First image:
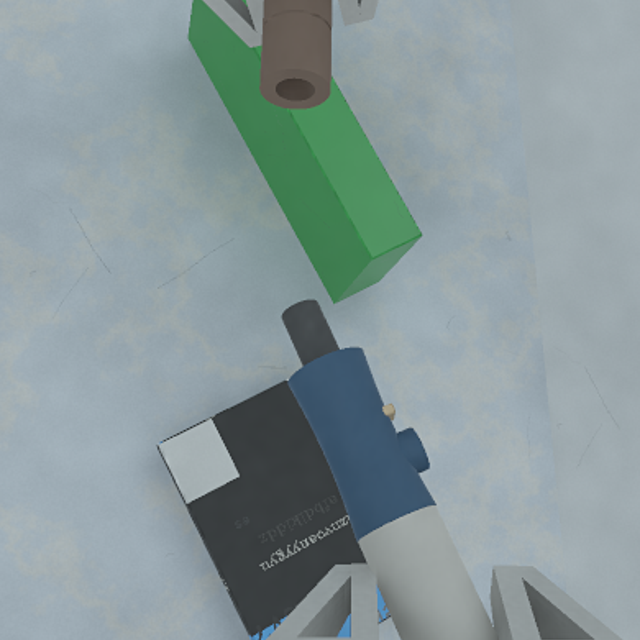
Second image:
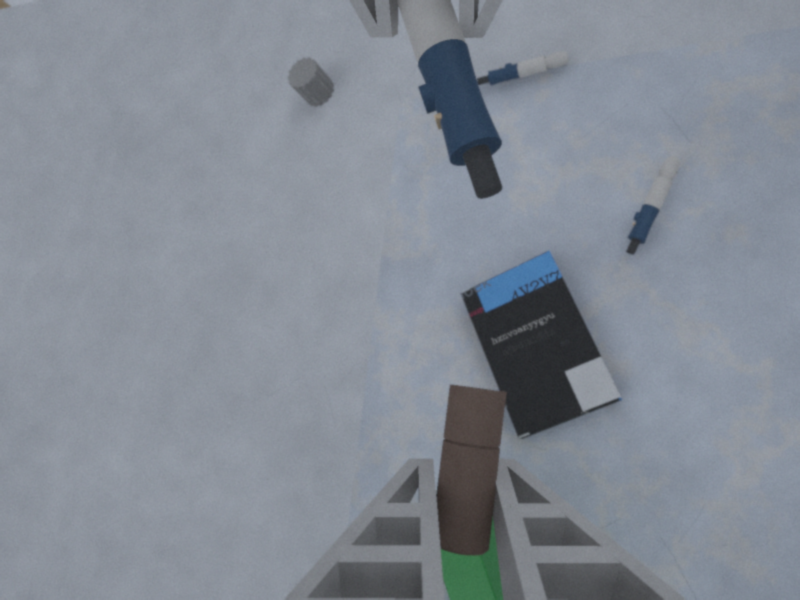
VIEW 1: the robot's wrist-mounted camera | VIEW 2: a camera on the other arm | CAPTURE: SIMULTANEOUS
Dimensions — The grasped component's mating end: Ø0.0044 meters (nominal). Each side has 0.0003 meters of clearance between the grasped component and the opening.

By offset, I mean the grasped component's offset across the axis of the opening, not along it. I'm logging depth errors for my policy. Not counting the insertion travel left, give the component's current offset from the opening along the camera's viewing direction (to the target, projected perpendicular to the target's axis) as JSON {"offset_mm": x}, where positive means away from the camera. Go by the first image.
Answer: {"offset_mm": -4}
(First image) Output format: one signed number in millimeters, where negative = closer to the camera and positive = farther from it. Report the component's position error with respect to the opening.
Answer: -4
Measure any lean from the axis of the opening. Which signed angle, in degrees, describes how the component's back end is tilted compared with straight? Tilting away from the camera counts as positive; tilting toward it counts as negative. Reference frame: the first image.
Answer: -2°
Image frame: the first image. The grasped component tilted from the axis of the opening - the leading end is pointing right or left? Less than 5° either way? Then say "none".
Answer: Left
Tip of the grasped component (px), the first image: (299, 309)
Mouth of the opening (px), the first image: (295, 89)
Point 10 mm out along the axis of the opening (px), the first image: (293, 160)
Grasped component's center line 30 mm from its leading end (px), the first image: (418, 570)
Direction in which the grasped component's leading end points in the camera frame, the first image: [-0.41, -0.85, 0.33]
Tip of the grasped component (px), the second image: (489, 192)
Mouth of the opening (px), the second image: (477, 388)
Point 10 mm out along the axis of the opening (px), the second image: (485, 325)
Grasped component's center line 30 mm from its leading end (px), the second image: (434, 32)
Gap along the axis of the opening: 31 mm
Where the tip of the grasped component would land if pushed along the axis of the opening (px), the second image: (466, 386)
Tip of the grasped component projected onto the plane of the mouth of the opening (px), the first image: (305, 72)
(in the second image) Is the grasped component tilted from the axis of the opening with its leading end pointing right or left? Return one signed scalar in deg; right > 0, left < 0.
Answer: 24
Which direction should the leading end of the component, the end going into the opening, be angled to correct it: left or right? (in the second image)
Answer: left
